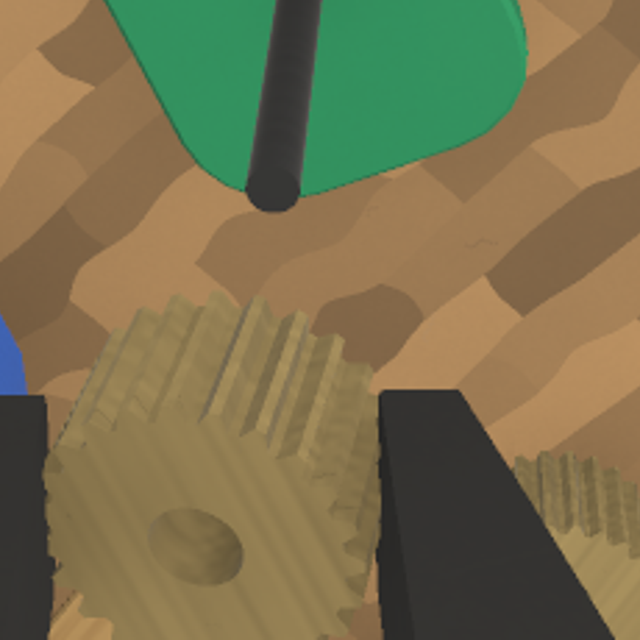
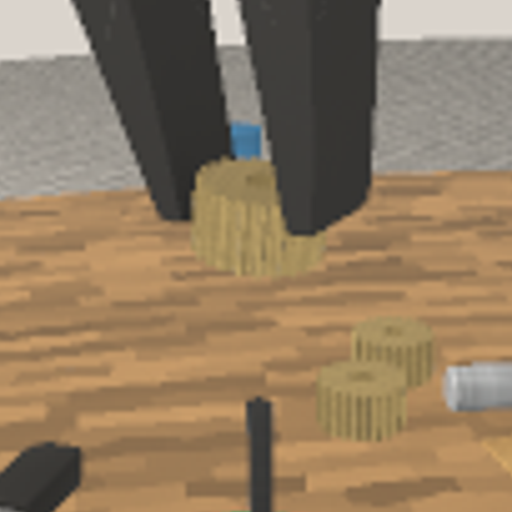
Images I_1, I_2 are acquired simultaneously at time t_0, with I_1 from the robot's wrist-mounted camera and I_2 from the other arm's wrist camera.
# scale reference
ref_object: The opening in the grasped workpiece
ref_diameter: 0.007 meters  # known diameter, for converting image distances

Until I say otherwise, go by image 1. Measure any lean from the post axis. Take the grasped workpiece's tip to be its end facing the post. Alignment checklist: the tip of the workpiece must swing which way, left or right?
left
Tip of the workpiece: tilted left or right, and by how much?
Right by 8.7°
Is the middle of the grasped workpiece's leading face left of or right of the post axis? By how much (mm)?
right, 0.1 mm
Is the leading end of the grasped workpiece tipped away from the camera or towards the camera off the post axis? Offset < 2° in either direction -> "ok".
ok
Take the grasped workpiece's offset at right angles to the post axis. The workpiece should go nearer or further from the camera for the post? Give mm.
Nearer, 0.7 mm.
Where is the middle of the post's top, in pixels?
(272, 190)
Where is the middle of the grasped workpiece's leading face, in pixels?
(241, 423)
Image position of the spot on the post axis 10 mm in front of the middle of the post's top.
(263, 254)
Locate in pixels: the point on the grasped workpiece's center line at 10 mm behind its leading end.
(207, 514)
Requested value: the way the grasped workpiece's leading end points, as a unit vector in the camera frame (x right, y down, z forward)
[0.25, -0.40, 0.88]
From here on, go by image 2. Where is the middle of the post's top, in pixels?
(259, 403)
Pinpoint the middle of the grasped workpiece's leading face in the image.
(257, 249)
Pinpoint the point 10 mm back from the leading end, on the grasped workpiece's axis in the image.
(262, 198)
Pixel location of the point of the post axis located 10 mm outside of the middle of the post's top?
(257, 355)
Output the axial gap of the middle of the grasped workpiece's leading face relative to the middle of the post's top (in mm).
30.8 mm
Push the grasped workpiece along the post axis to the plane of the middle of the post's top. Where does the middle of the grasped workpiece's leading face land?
(261, 401)
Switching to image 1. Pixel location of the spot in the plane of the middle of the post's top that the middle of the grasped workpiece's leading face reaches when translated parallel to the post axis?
(272, 196)
